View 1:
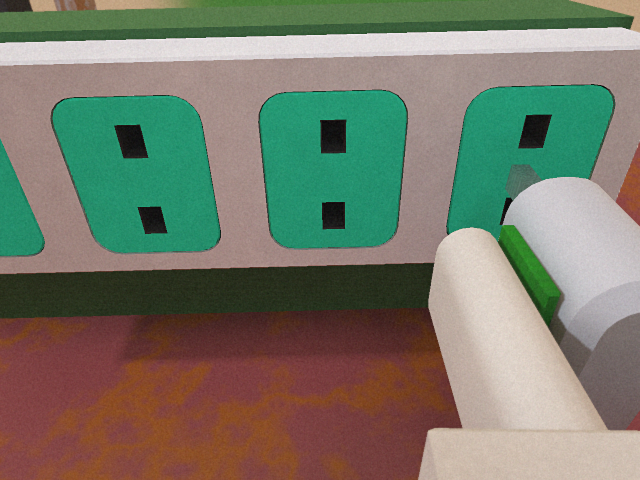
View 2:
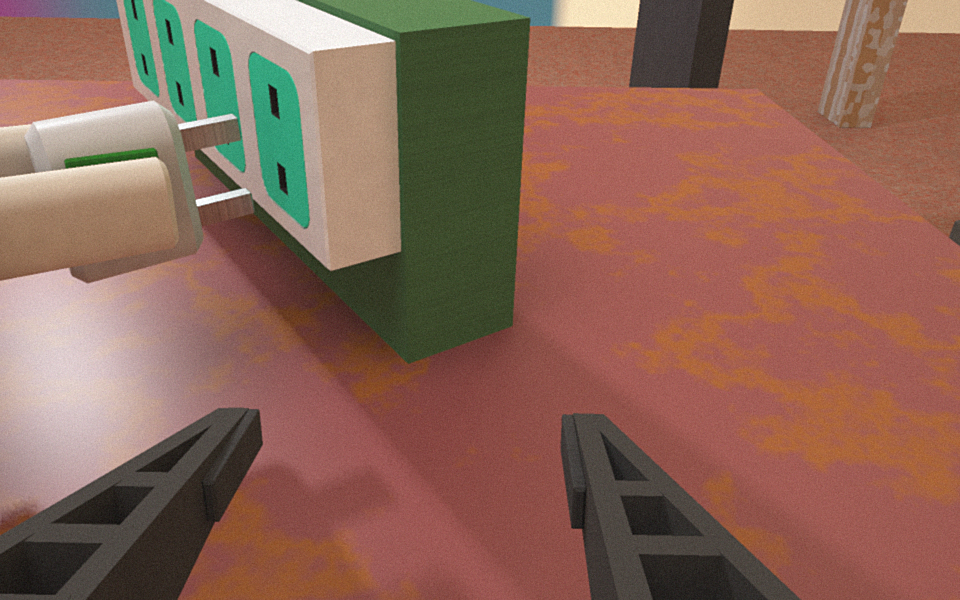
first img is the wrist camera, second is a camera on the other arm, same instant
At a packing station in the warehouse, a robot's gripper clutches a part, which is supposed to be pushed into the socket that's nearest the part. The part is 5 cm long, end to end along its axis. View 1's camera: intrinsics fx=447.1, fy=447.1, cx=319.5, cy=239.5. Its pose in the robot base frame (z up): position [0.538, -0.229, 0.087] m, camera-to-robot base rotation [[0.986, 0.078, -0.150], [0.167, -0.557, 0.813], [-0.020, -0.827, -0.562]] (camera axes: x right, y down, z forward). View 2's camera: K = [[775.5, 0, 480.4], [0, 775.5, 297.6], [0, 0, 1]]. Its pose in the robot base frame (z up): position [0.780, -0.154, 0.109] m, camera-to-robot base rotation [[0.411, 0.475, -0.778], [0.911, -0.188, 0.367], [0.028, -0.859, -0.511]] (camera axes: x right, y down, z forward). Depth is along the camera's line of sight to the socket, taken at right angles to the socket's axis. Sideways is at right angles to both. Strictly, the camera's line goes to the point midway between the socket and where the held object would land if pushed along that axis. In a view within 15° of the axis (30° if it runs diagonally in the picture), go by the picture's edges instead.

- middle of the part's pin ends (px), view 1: (504, 215)
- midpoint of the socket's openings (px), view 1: (523, 173)
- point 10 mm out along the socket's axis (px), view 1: (540, 192)
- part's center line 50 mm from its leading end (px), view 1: (610, 390)
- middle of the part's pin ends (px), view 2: (244, 164)
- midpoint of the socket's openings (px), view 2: (278, 141)
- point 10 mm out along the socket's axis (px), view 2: (242, 147)
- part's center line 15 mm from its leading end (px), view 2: (191, 176)
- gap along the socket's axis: 8.1 mm
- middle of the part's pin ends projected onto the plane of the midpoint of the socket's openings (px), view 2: (272, 159)
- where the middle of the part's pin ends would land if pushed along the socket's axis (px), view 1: (493, 199)
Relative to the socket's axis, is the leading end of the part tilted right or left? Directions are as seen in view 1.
right
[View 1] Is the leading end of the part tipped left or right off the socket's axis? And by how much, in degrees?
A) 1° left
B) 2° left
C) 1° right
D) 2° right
D
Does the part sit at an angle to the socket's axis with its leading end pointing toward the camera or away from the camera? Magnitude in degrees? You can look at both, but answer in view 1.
toward, 1°
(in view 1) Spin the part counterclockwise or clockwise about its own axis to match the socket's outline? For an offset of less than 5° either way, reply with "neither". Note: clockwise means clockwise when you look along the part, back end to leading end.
neither
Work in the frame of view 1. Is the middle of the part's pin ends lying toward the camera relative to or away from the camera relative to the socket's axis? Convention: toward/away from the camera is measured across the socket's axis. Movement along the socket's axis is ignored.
away
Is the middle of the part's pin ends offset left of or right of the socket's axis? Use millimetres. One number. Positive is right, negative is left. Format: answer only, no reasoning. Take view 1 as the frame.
-9.4
